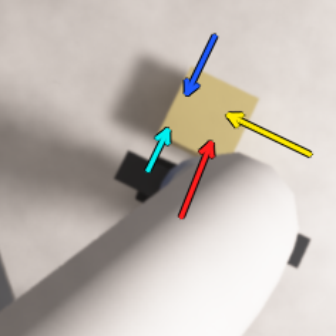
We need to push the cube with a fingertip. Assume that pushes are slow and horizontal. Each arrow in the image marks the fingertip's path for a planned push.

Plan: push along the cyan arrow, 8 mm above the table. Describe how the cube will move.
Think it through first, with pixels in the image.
The push goes from [148, 170] to [167, 130].
In the image, it goes mostly up.
The center of mass is at [206, 119].
The push's line passes left of the center of mass.
Pushing up, left of the center of mass, turns it clockwise.
Answer: It slides, and turns clockwise by about 10° (seen from above).
